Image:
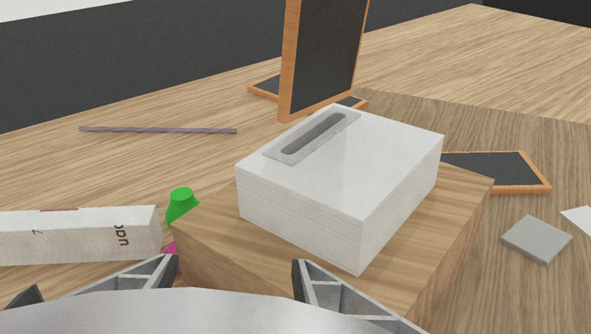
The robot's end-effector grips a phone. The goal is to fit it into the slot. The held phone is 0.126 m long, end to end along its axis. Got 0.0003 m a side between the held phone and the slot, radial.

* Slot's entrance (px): [315, 131]
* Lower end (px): [315, 106]
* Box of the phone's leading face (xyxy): [278, 91, 349, 123]
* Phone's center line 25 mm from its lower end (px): [321, 63]
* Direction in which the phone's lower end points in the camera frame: [-0.09, 0.77, 0.63]
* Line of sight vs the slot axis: 61°
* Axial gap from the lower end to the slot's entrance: 11.9 mm
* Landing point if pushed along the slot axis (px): [315, 126]
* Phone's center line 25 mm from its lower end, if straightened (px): [316, 62]
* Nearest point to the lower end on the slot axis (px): [315, 111]
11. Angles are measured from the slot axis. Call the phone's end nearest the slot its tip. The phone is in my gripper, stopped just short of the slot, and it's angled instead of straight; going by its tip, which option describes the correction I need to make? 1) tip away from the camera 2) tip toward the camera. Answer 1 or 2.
2
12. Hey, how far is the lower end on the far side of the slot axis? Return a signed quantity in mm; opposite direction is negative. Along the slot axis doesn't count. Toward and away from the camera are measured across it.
6.1
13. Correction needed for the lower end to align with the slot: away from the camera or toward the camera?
Toward
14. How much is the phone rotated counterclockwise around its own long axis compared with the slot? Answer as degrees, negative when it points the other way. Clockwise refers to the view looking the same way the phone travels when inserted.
-9
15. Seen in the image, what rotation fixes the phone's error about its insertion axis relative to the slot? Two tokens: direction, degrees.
anticlockwise 9
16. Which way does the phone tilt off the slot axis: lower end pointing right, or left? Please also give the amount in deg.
7° left
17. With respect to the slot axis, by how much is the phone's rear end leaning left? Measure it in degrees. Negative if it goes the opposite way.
-7
